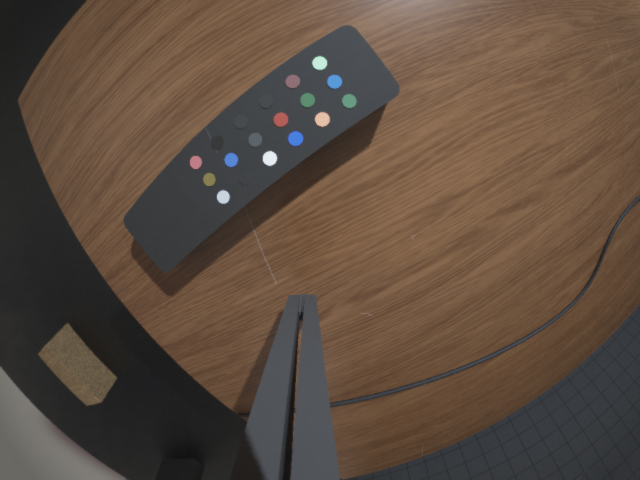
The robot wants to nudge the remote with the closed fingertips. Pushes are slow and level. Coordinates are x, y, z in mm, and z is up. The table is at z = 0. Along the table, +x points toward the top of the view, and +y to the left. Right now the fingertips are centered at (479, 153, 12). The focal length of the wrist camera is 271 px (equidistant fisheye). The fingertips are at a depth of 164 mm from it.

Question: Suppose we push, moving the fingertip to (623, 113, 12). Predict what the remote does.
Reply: It slides, and turns counterclockwise by about 15° (seen from above).
